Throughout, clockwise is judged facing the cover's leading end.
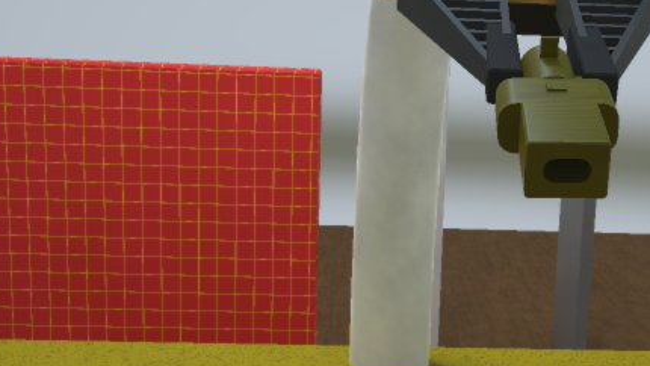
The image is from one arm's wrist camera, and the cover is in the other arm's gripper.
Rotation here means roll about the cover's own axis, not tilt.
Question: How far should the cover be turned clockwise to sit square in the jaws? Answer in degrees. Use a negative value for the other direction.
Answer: +2
